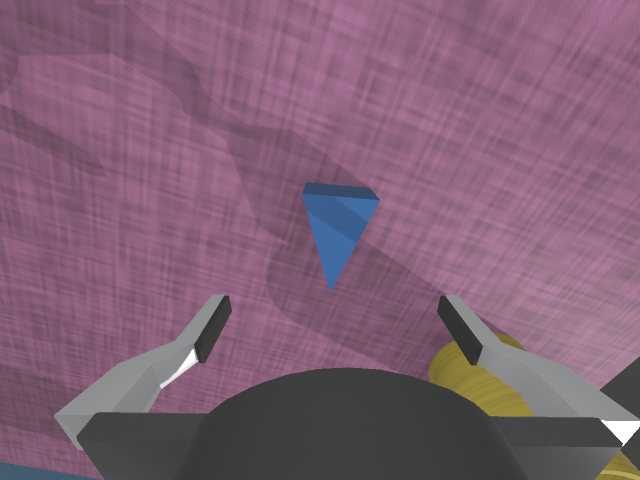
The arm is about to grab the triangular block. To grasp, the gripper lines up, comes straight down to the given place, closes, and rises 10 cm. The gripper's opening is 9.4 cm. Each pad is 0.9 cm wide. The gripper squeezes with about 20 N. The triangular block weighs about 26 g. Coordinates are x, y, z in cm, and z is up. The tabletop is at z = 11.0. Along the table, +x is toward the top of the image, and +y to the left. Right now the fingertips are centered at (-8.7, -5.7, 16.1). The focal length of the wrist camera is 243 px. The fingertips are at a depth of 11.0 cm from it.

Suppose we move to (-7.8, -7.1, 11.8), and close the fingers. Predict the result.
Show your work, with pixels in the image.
Open fingertips: (277, 244) and (433, 244)
Their height above the table: 0.8 cm
Way in: clear.
The fingers overlap it by 2.1 cm from their tips.
Width at the pads: 1.4 cm
Once gripped, the pads press on it about 20° from head-on.
Weight: about 26 g
Center of mass: (335, 223), 1.6 cm horizontally from the middle of where it's gripped
The pads can hold that.
Answer: It's held firmly, and lifts cleanly.
